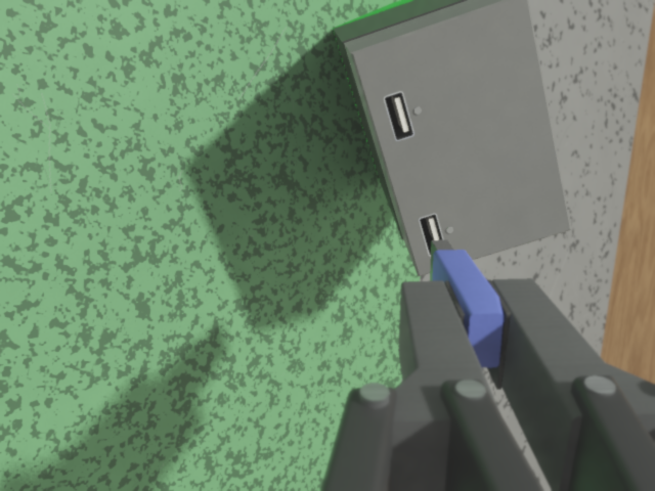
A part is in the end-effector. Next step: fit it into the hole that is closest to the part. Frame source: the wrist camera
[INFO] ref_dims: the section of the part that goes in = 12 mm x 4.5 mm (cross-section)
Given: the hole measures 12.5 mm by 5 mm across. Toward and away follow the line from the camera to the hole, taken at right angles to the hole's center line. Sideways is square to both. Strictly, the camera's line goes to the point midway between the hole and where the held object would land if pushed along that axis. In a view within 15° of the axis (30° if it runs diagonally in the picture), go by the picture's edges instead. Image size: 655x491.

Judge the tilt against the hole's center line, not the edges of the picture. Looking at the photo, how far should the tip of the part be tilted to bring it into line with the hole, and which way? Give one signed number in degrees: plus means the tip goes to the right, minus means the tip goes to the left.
2°
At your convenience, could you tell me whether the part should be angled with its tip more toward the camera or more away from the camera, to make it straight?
Toward
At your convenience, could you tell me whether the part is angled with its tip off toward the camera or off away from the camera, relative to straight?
Away
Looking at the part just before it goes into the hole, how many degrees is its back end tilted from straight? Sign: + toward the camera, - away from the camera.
+3°
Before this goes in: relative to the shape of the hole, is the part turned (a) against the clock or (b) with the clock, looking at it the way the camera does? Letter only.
b
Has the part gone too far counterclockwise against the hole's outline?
No
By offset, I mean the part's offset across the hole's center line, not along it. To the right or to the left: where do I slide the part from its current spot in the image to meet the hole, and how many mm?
To the right, 1.7 mm
